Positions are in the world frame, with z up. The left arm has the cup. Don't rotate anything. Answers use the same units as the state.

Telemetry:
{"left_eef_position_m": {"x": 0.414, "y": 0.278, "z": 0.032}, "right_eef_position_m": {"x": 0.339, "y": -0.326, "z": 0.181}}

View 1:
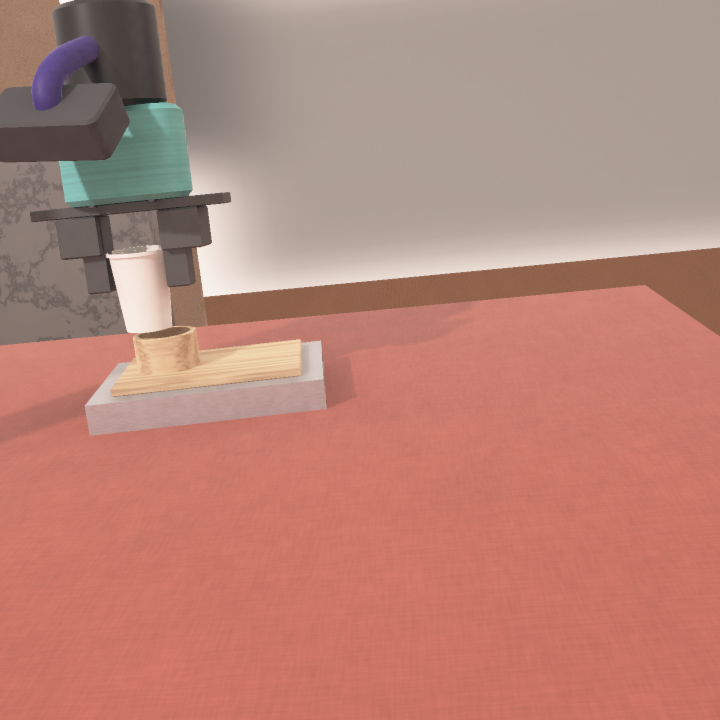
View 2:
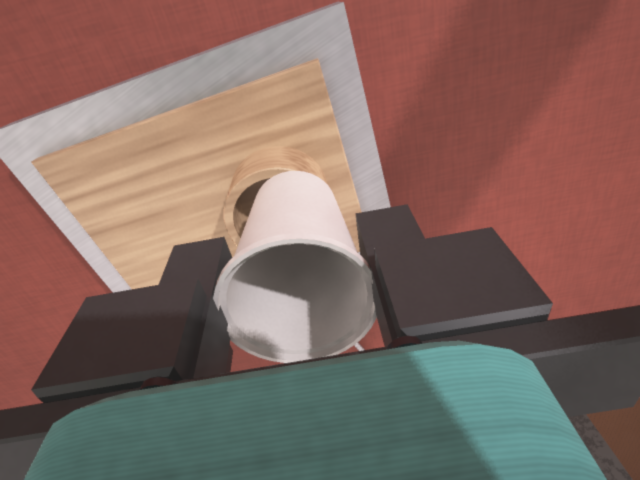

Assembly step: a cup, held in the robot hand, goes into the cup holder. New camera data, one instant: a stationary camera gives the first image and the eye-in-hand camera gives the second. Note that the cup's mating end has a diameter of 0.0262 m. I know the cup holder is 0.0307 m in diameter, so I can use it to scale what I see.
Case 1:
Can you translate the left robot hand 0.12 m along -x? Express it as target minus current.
{"x": -0.120, "y": 0.000, "z": 0.000}

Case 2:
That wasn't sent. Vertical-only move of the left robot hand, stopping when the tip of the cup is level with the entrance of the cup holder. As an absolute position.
{"x": 0.414, "y": 0.278, "z": 0.028}
